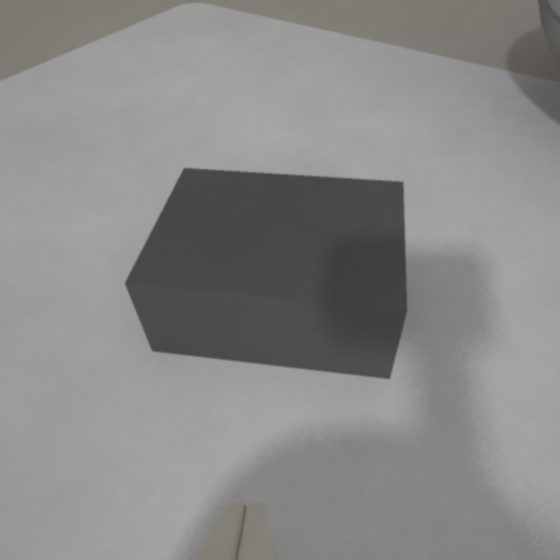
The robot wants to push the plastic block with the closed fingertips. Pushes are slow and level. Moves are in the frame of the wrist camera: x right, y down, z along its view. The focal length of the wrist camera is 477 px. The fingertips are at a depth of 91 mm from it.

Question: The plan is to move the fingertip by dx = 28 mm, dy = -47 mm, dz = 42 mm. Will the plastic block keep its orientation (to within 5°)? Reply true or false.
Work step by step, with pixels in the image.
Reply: The push goes from [247, 526] to [359, 280].
In the image, it goes mostly up.
The center of mass is at [279, 265].
The push's line passes right of the center of mass.
Pushing up, right of the center of mass, turns it counterclockwise.
Answer: false

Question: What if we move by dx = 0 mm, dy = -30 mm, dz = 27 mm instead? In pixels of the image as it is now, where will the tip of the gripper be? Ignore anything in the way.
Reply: [255, 349]

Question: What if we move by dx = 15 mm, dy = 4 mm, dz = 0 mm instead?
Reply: [327, 545]
